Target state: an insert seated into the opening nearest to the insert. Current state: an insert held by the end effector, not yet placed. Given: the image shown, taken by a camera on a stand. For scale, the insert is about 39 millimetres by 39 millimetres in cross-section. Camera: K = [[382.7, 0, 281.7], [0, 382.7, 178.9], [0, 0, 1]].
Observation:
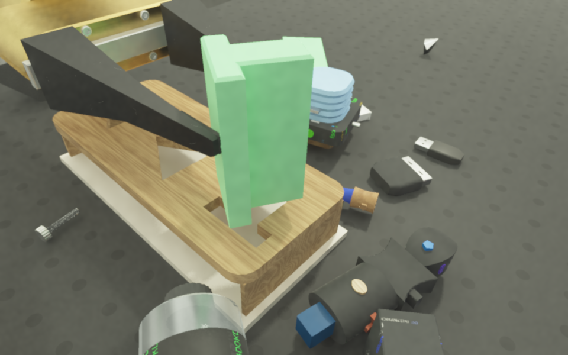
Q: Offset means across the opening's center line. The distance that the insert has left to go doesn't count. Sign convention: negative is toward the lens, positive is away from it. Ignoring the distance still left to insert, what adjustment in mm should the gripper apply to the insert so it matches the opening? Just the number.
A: 2
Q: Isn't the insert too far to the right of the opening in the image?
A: Yes
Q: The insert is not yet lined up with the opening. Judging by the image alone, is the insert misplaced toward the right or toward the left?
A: Toward the right
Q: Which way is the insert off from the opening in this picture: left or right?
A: right
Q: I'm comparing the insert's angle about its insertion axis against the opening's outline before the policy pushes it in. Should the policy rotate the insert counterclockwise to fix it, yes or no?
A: Yes.
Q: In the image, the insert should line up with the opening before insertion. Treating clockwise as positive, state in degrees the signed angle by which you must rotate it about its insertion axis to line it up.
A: -32°
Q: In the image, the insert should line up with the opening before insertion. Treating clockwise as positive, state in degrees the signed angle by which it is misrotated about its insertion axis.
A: +32°
